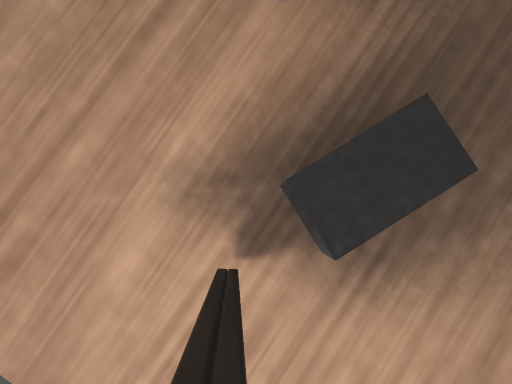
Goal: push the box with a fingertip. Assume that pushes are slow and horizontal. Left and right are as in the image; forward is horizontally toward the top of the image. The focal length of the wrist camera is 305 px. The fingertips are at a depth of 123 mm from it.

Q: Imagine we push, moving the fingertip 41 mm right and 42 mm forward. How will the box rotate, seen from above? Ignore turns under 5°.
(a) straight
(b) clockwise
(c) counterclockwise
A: b
